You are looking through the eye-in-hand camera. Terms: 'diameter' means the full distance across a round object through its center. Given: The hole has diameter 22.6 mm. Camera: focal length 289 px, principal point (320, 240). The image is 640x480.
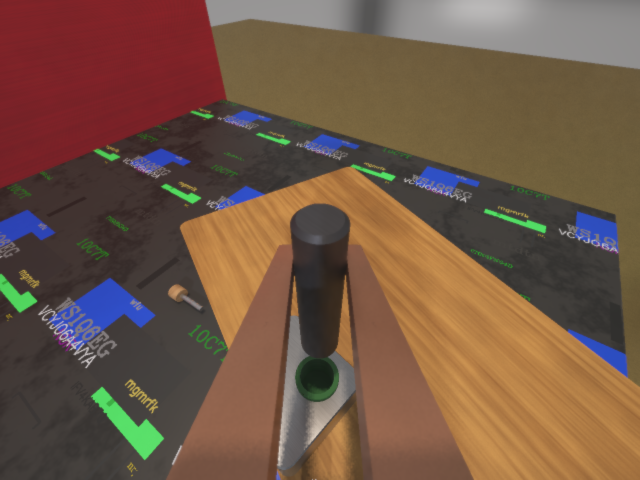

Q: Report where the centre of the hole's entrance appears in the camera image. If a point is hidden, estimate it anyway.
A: (317, 375)
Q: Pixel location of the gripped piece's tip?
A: (319, 341)
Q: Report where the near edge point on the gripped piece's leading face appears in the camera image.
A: (319, 356)
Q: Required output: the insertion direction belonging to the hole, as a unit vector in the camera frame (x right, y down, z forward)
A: [0.00, 0.70, 0.71]
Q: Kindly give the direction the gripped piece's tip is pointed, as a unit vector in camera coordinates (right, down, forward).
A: [0.00, 0.71, 0.71]
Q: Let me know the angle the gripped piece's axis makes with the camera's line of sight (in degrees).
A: 25.7
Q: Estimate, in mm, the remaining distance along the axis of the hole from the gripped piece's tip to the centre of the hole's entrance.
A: 42.5 mm
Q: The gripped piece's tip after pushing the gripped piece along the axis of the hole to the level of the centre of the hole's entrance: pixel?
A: (319, 370)
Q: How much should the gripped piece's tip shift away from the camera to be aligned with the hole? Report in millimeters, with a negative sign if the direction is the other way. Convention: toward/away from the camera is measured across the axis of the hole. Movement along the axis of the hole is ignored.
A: -3.4
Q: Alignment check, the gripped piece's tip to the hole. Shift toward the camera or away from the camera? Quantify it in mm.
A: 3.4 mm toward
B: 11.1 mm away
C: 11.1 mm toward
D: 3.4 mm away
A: A
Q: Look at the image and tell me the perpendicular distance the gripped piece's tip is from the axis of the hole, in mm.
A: 3.9
